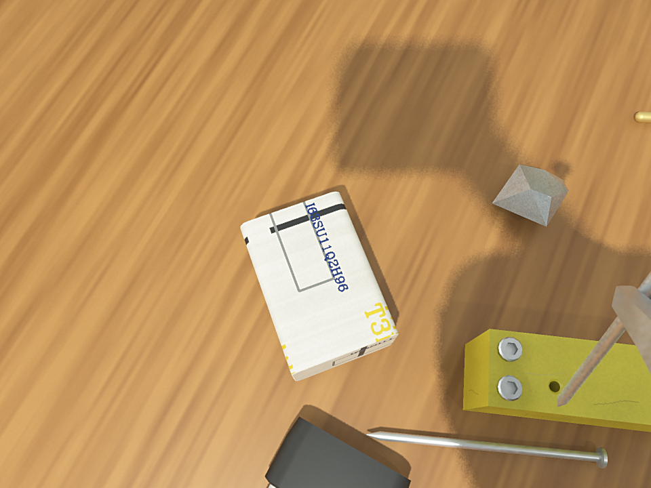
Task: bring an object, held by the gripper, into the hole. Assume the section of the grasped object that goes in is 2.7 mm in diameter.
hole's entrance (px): [555, 386]
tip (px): [557, 406]
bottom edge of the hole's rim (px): [556, 392]
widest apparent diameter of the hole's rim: 12 px
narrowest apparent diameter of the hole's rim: 10 px
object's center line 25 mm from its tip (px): [594, 358]
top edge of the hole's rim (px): [553, 380]
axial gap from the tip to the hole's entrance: 7.3 mm
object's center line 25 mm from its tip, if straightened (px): [603, 401]
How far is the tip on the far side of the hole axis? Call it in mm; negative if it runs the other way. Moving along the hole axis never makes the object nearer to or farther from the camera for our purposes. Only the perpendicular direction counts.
-3.8
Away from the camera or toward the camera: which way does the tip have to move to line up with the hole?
away
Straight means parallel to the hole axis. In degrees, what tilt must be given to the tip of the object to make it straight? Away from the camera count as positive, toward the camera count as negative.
+4°
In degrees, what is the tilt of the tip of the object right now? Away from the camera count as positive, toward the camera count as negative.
-4°
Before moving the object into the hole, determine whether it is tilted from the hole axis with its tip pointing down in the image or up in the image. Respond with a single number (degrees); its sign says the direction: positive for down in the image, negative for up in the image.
21
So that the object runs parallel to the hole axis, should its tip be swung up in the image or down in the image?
up
